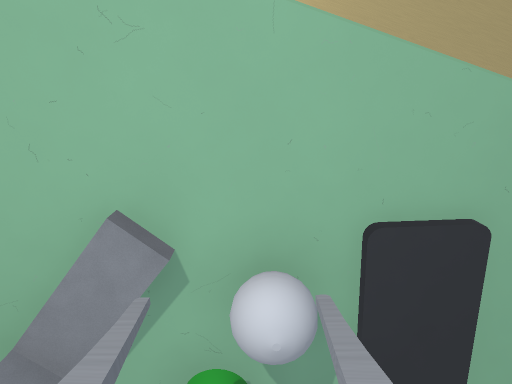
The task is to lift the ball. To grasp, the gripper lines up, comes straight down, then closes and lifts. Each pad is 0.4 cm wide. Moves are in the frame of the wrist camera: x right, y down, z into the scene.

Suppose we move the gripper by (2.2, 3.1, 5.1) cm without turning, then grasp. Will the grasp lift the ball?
Yes.
